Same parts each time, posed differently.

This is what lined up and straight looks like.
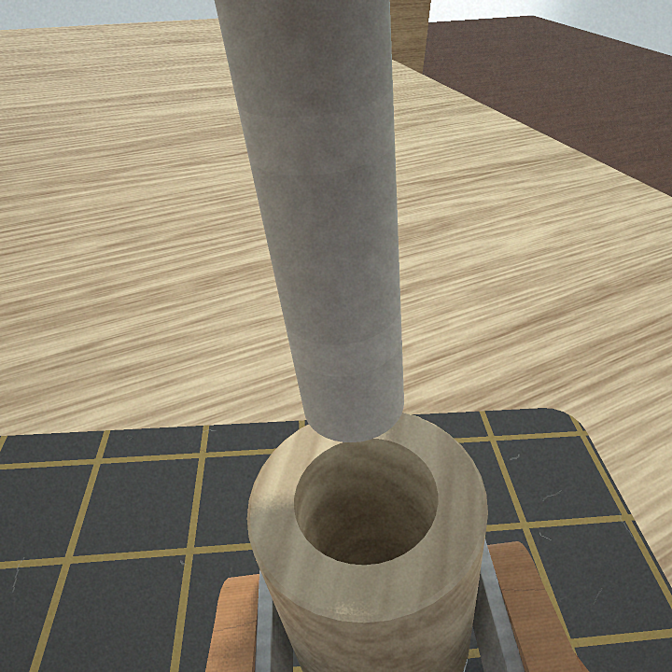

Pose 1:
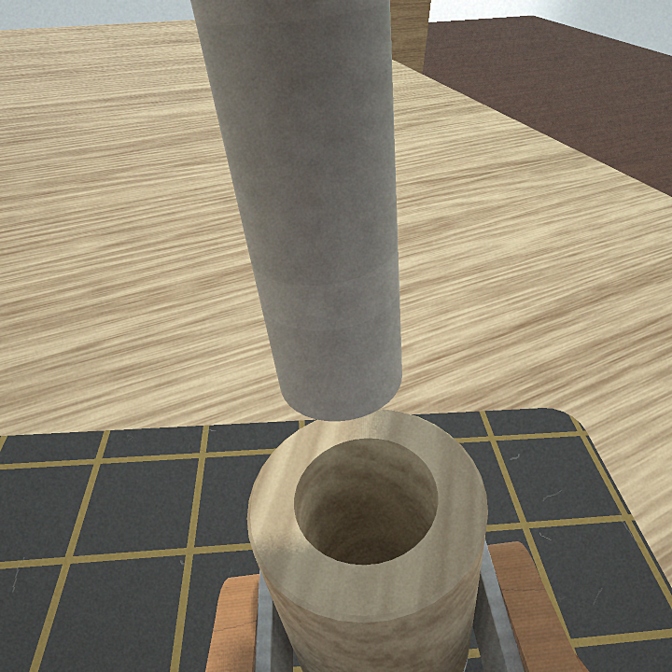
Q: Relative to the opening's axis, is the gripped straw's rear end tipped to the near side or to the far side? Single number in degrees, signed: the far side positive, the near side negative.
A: +2
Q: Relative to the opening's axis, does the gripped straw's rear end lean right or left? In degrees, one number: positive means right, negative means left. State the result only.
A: 0
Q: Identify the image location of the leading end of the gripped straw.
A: [340, 375]
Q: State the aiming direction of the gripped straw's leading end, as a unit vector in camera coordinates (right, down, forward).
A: [0.08, 0.78, 0.62]

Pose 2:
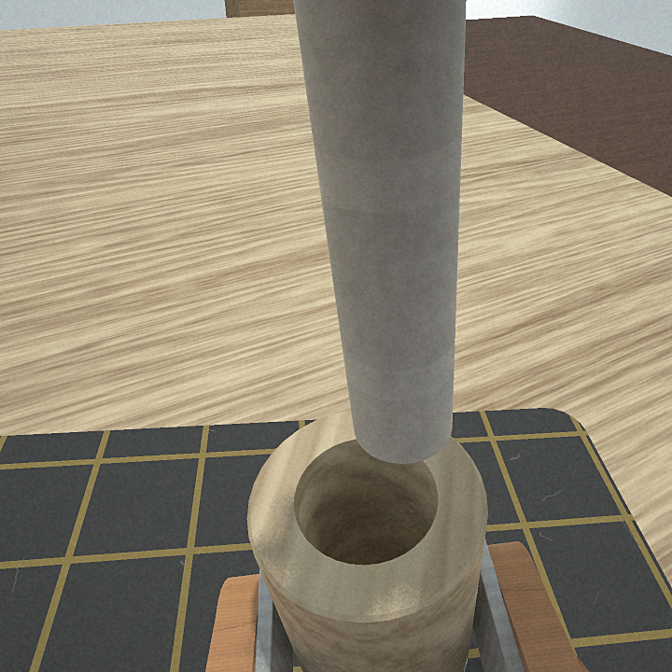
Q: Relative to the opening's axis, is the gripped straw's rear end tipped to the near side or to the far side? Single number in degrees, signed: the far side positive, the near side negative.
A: +1
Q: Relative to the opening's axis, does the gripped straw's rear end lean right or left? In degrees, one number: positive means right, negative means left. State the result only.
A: 0
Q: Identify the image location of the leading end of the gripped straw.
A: [402, 424]
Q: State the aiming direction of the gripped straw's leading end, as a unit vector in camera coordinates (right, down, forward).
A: [0.09, 0.77, 0.63]

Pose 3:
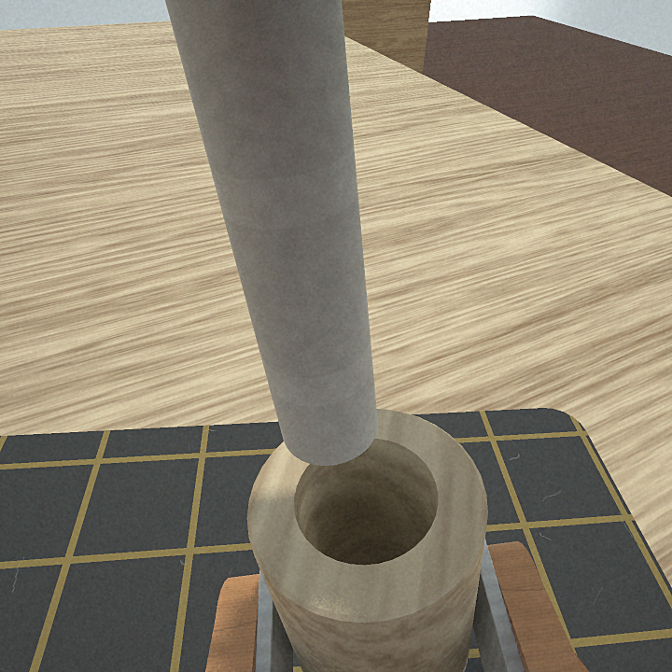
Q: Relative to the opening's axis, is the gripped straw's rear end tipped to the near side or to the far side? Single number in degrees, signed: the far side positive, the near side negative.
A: 0
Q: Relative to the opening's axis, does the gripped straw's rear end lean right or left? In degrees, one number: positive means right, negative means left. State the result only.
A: 0
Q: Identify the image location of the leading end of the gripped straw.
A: [330, 425]
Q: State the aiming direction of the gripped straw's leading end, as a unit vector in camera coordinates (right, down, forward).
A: [0.09, 0.76, 0.65]

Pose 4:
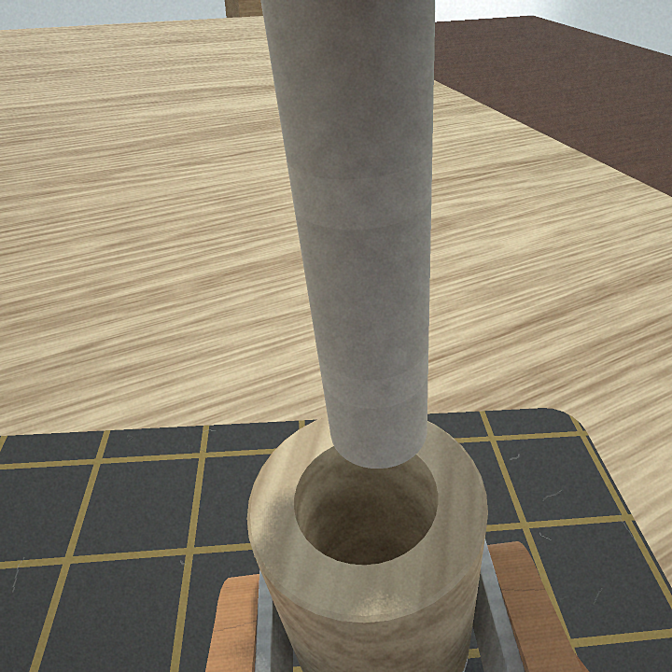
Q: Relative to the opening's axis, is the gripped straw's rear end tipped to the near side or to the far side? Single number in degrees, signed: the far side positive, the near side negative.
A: 0
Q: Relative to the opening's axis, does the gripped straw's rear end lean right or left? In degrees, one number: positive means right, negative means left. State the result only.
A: +1
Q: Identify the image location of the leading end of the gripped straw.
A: [378, 428]
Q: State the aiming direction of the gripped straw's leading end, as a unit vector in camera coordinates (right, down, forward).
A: [0.08, 0.76, 0.64]

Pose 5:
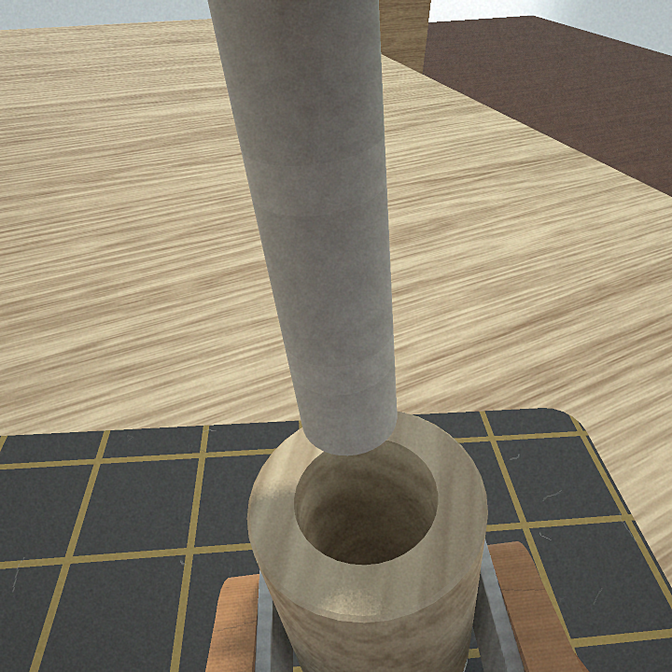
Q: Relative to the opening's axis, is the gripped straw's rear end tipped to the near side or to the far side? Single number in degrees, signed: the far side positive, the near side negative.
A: 0
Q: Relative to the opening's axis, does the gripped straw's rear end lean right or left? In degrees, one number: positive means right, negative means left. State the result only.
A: 0
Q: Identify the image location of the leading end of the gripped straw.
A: [349, 416]
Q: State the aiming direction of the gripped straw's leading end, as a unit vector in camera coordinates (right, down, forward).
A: [0.08, 0.76, 0.65]

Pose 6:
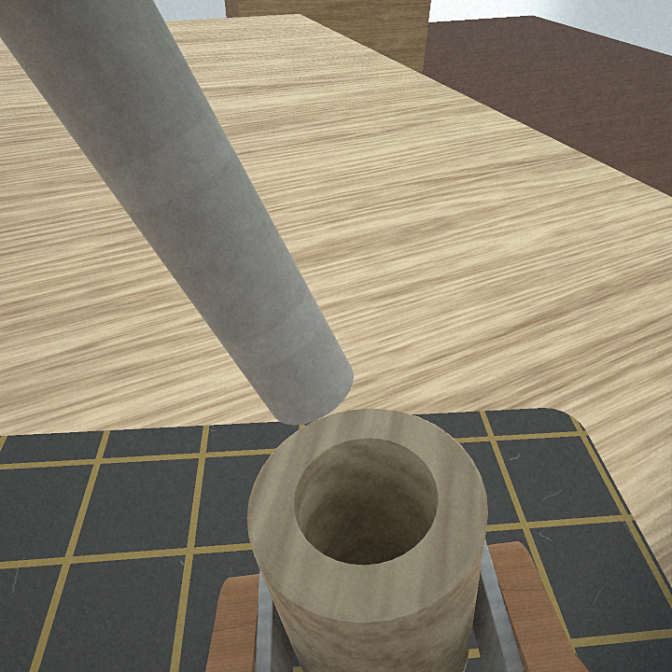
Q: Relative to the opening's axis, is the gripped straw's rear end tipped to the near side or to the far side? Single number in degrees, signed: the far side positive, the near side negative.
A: +4
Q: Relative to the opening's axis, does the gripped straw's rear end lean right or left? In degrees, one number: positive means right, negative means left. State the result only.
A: -16
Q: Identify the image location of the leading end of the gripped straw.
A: [311, 388]
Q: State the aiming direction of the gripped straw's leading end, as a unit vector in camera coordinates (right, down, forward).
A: [0.37, 0.72, 0.59]
